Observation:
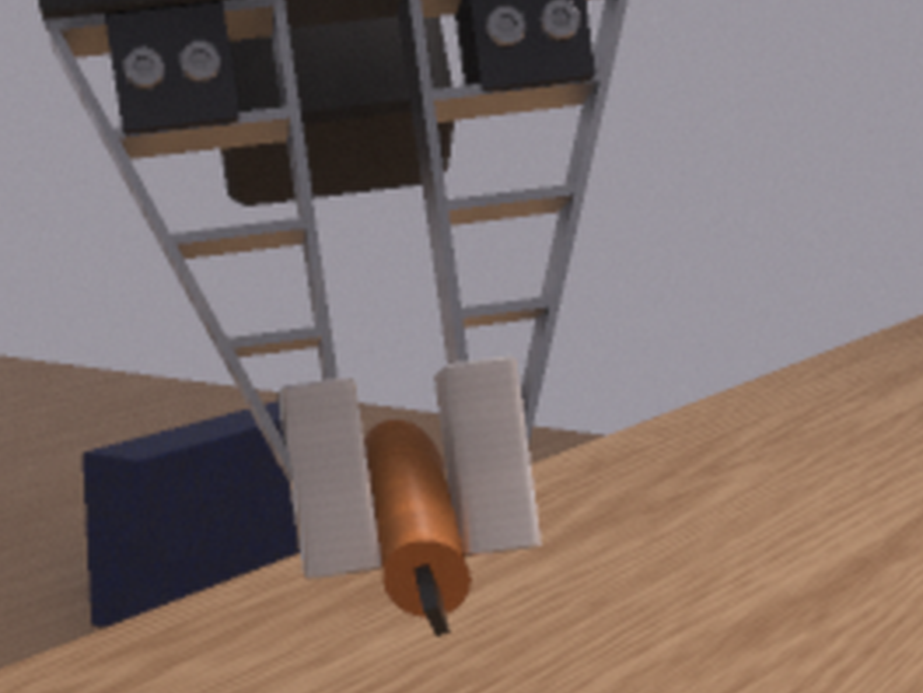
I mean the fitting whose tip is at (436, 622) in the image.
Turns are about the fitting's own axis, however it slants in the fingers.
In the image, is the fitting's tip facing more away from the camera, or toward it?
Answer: Toward
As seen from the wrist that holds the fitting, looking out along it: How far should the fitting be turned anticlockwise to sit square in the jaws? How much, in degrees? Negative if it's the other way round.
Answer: 15
